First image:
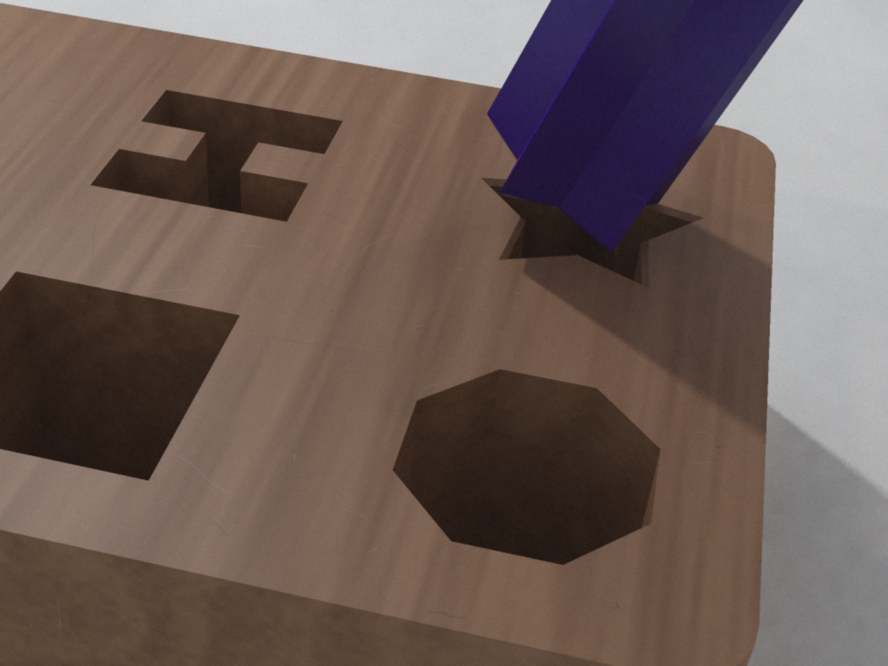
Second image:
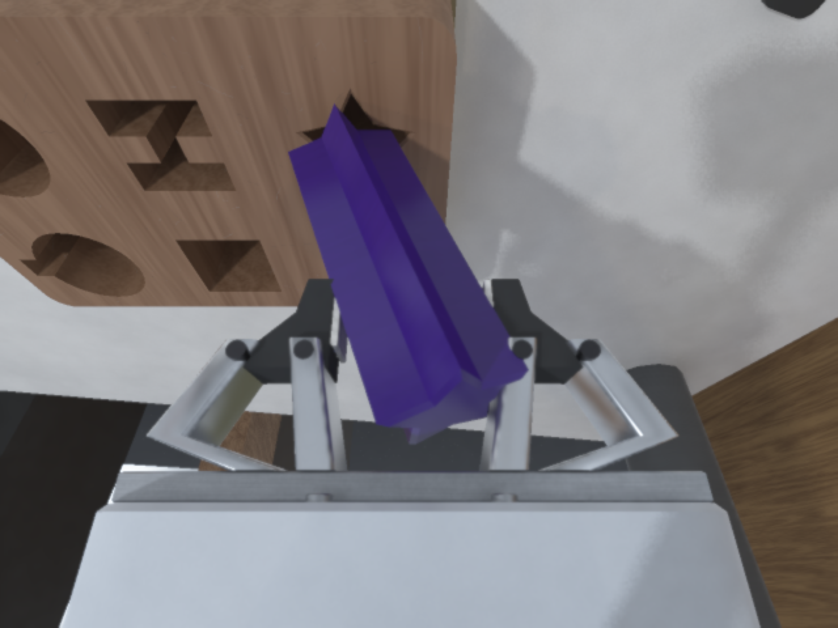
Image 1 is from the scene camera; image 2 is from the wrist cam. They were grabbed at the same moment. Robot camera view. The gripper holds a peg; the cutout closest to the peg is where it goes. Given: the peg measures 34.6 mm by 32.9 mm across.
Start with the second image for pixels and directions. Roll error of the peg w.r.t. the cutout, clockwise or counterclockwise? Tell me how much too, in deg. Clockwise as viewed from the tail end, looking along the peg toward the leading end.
0°

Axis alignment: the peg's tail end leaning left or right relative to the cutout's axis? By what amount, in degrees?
right, 20°

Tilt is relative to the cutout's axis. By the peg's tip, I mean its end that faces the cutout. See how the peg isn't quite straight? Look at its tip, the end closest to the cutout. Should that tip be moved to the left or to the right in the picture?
Right
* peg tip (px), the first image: (565, 180)
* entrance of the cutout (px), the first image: (586, 217)
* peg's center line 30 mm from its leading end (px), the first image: (652, 45)
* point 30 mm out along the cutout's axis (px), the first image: (612, 63)
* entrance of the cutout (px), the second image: (358, 149)
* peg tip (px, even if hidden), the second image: (342, 153)
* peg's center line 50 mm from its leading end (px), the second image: (387, 257)
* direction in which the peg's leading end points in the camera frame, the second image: [-0.35, -0.77, 0.53]
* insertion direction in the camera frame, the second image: [0.00, -0.82, 0.57]
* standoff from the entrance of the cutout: 5.3 mm
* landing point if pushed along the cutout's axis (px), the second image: (343, 144)
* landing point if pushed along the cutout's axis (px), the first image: (561, 206)

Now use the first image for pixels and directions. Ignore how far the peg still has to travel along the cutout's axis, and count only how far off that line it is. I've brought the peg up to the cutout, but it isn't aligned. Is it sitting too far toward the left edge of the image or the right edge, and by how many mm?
The left edge, 4.7 mm
